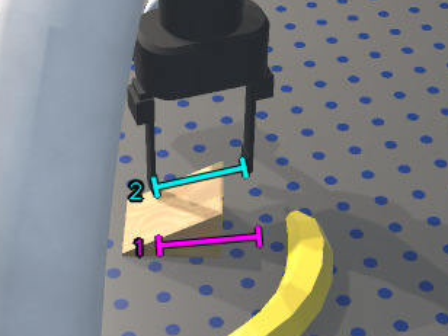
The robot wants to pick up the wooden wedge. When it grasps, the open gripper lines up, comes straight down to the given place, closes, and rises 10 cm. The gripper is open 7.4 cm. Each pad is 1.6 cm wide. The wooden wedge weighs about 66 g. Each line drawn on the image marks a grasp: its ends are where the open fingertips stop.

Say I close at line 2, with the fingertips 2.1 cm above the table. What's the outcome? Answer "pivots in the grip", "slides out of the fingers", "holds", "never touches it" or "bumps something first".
slides out of the fingers
